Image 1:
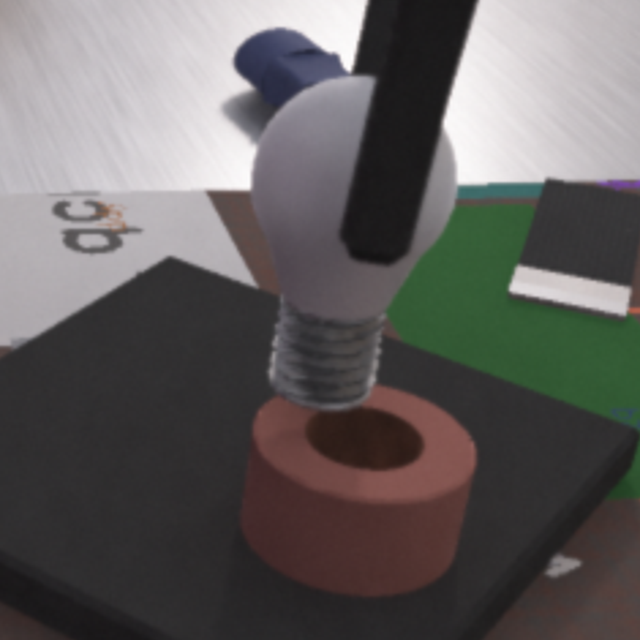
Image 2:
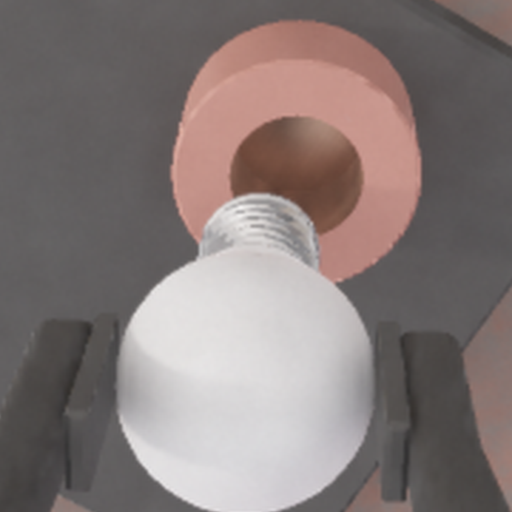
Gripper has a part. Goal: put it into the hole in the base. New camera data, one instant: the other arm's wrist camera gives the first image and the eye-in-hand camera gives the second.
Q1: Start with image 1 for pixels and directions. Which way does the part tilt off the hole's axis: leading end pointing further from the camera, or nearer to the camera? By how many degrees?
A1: nearer, 1°
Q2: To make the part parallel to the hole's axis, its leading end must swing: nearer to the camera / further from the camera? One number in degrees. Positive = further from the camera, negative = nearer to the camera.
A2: 1
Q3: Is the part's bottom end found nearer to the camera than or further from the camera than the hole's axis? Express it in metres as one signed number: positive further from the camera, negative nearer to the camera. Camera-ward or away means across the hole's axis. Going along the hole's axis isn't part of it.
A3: 0.003
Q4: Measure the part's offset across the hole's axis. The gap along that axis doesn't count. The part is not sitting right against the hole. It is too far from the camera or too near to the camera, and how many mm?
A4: Too far from the camera, by 3 mm.
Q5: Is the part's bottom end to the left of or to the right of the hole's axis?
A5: left
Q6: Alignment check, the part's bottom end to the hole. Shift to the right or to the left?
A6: right
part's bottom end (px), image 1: (319, 387)
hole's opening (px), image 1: (364, 437)
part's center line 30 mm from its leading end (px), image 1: (359, 140)
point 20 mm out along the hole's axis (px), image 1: (393, 280)
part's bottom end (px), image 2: (260, 244)
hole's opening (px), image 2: (296, 178)
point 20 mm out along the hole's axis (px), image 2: (293, 269)
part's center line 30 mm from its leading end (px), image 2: (242, 410)
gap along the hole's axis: 0.004 m
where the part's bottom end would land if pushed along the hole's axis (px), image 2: (262, 227)
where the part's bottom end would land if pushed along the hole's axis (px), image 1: (315, 416)
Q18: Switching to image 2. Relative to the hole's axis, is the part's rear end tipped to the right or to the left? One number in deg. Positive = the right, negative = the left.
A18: -1
